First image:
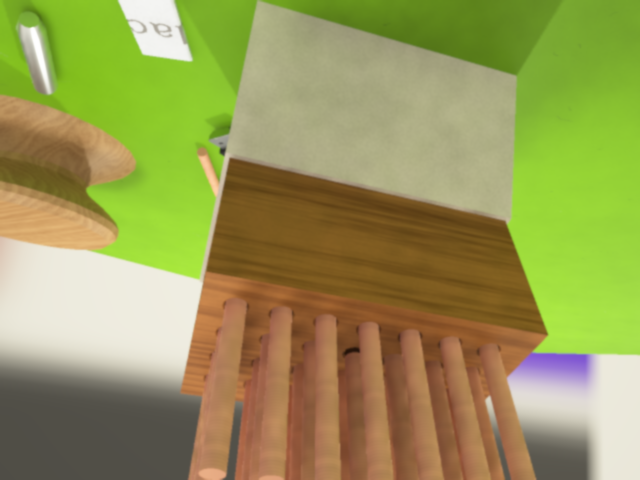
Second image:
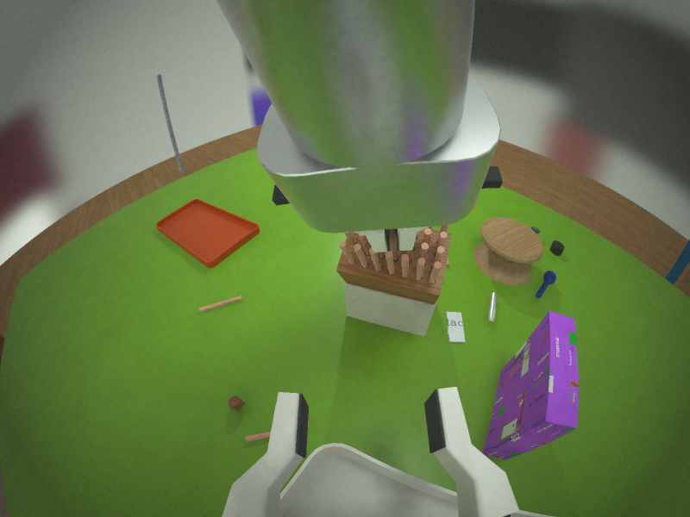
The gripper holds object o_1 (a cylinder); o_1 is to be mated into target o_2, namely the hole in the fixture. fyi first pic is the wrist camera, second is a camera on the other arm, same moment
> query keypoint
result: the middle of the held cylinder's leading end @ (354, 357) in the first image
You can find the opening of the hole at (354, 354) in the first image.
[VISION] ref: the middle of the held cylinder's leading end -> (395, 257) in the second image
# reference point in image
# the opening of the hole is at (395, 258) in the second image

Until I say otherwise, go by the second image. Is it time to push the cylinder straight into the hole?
Yes. It's lined up and straight, so slide it straight in.
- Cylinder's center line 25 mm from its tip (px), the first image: (360, 455)
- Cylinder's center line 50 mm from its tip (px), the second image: (391, 230)
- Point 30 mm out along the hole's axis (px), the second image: (393, 243)
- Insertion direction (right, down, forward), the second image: [0.19, 0.33, 0.92]
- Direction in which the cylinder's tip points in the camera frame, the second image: [0.19, 0.32, 0.93]
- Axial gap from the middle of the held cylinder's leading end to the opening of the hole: 1.1 mm
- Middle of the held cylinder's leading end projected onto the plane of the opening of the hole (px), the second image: (395, 258)
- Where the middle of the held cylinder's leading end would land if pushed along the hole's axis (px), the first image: (354, 354)
